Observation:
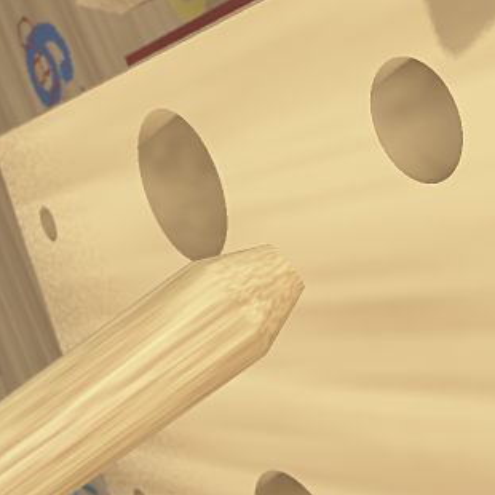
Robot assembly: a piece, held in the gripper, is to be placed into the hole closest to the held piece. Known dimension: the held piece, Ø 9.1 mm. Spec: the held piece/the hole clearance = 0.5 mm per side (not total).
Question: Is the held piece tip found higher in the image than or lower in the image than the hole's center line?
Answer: Lower

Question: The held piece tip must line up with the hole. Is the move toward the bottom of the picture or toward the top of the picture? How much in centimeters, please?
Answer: 0.73 cm up

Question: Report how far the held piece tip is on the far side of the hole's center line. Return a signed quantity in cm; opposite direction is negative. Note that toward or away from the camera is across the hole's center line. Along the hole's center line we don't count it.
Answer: 0.42

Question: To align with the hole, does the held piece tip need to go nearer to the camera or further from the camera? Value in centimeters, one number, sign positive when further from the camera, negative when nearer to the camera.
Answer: -0.42

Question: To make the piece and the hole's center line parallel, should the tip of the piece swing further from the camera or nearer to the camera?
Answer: Further

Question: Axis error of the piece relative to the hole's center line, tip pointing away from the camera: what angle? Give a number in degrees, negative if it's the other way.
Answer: -20

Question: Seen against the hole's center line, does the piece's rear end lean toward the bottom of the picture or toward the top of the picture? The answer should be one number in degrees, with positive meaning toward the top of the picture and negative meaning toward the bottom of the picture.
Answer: -17

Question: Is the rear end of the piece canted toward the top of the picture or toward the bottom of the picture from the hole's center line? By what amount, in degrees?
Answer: 17° down
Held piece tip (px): (286, 266)
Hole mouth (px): (414, 120)
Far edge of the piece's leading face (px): (280, 264)
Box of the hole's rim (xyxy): [370, 56, 462, 183]
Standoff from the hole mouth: 1.19 cm
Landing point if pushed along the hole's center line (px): (417, 219)
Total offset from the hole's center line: 0.84 cm
